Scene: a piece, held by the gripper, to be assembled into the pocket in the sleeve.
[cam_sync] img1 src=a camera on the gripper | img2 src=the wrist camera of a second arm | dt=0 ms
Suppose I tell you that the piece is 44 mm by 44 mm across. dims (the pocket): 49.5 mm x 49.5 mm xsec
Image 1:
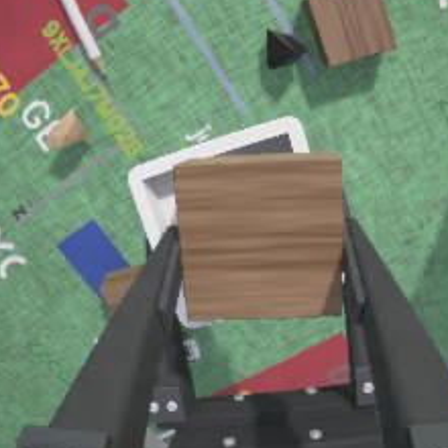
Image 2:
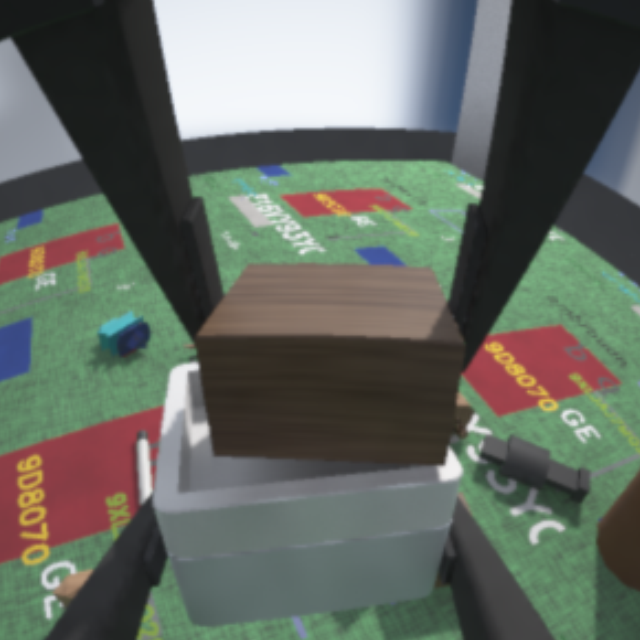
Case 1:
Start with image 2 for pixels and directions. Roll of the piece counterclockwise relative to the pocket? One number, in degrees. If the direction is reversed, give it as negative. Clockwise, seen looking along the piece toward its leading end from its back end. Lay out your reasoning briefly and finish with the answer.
Across its leading end, its midline runs from (239, 399) to (431, 406)
Matched to the pocket, that would run from (237, 412) to (426, 393)
So it's rolled about 15° clockwise
Final answer: -15
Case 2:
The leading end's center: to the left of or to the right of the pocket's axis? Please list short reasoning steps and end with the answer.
Leading end at (334, 401), pocket at (293, 408)
Gap along the axis ≈ 1.4 mm
Pushed straight in, it lands at (334, 406)
Its miss has a component of 40.5 px right
Scale that way ≈ 4.51 px/mm
Offset = 40.5 / 4.51 = 9.0 mm
Final answer: Right
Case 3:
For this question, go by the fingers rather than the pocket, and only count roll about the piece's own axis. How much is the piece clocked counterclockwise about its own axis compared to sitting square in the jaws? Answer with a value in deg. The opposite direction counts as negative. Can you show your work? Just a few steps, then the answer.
Across its leading end, its midline runs from (239, 399) to (431, 406)
Square in the fingers, that would run from (239, 399) to (431, 406)
So it's rolled about 0°
Final answer: 0
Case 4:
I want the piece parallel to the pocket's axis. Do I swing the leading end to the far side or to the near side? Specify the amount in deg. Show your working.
If it were straight, the piece would be seen about 59° from end-on
It's seen about 59° from end-on
Its back end leans 59 - 59 = 0°
Final answer: 0 degrees
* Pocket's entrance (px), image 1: (236, 228)
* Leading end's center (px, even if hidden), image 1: (263, 223)
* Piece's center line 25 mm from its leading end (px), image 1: (260, 243)
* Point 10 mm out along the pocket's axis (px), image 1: (234, 235)
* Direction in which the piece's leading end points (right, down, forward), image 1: [0.04, -0.29, 0.96]
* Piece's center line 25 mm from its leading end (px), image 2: (334, 294)
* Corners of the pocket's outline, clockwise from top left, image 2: (187, 371), (372, 354), (438, 465), (177, 493)
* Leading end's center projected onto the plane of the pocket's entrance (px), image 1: (263, 222)
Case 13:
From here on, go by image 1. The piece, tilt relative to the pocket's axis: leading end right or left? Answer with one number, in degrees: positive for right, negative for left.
+1
